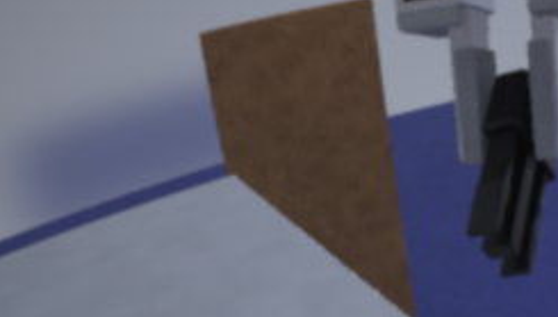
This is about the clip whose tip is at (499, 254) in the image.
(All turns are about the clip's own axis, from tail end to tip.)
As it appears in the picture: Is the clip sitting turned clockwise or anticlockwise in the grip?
anticlockwise
